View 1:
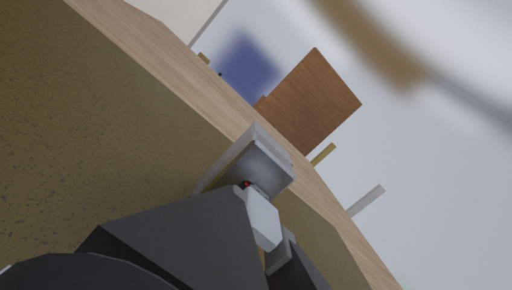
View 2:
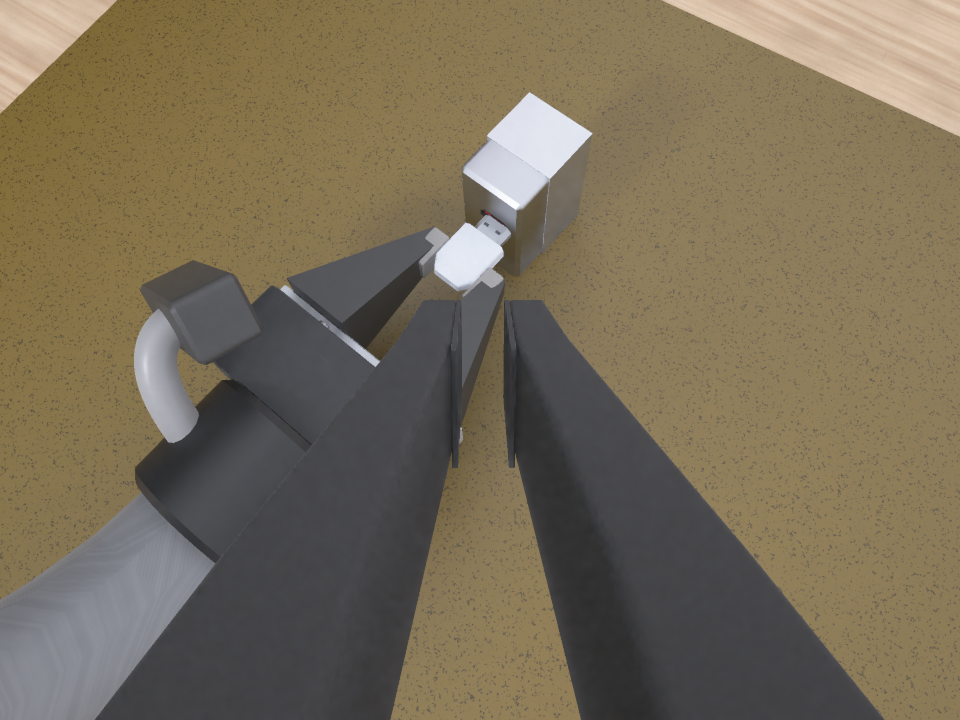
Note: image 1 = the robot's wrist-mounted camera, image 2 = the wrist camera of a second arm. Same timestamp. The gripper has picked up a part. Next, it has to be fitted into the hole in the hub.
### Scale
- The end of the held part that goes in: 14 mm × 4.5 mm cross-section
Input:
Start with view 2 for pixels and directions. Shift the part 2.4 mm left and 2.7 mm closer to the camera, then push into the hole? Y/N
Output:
No. That move goes the wrong way. Move the part 2.4 mm left and 2.7 mm farther from the camera. Then push it straight in.
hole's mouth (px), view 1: (252, 190)
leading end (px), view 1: (259, 193)
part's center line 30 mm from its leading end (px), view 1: (260, 232)
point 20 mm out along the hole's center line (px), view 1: (251, 212)
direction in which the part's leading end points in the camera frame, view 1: [0.00, -0.29, 0.96]
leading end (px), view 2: (498, 224)
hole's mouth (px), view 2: (494, 220)
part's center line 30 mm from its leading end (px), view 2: (452, 273)
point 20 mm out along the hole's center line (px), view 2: (464, 252)
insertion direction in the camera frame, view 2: [0.64, -0.72, 0.25]
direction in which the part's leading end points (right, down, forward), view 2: [0.64, -0.72, 0.25]
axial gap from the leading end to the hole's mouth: 1.2 mm
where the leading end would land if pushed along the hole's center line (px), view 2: (500, 222)
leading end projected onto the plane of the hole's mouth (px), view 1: (259, 191)
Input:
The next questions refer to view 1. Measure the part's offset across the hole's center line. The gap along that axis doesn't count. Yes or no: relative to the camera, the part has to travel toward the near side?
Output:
Yes
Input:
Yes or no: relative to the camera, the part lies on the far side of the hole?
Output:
Yes
